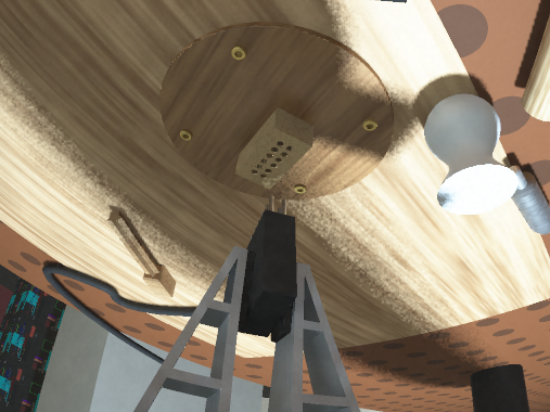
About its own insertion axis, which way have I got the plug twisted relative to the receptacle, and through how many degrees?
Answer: Counterclockwise, through 11.1 degrees.
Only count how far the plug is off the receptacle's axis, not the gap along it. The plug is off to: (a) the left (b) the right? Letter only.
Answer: b
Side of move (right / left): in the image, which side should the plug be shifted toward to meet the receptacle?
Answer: Left
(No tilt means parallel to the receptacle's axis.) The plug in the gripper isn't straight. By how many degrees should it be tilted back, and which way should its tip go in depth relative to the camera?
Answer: 9.7°, tip toward the camera
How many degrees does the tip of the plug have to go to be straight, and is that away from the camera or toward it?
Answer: 9.7°, toward the camera
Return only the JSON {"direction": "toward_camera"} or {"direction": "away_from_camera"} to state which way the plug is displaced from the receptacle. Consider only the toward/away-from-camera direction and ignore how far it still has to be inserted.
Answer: {"direction": "toward_camera"}
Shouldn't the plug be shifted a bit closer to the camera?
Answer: No
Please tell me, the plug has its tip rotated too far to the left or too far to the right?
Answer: Too far to the left.
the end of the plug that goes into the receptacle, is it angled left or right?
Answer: left
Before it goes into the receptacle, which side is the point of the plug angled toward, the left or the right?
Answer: It's angled toward the left.
